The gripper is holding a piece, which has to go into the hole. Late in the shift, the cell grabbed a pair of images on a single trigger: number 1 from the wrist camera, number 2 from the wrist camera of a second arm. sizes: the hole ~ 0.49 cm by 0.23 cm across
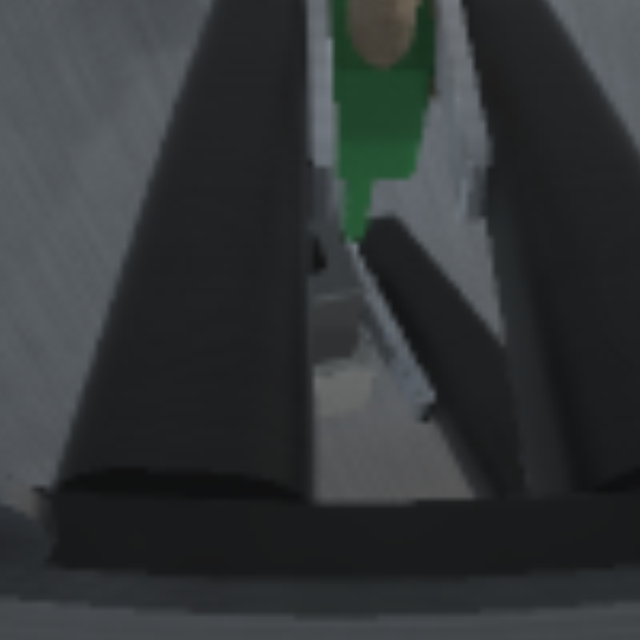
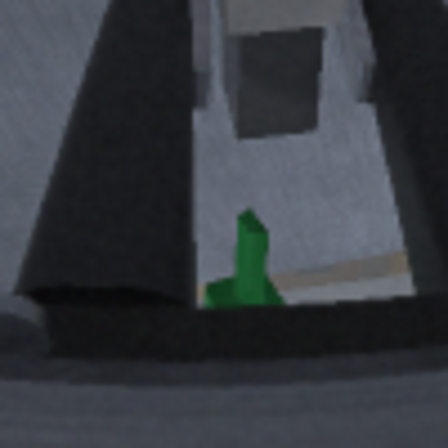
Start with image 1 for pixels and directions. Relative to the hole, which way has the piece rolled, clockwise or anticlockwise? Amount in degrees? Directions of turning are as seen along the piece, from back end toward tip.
Unclear from this view: probably between 29 degrees clockwise and 3 degrees anticlockwise. A closer look or another angle would help.
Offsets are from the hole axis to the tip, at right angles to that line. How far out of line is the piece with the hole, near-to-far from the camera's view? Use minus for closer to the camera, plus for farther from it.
-3.3 mm
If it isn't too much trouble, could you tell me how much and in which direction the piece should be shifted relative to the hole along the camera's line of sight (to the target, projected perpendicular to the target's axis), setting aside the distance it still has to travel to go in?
3.3 mm away from the camera
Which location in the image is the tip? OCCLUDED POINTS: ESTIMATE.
[353, 221]
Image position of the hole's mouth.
[308, 252]
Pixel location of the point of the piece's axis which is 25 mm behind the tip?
[379, 34]
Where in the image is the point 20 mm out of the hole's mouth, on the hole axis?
[320, 128]
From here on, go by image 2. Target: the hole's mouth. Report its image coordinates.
[266, 107]
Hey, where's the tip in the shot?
[251, 222]
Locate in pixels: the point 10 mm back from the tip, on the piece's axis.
[248, 284]
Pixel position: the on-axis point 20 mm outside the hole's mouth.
[259, 243]
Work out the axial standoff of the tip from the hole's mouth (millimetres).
11.9 mm
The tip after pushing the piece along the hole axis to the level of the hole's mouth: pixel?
[255, 136]
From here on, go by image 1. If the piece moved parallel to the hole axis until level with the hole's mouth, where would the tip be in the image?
[343, 288]
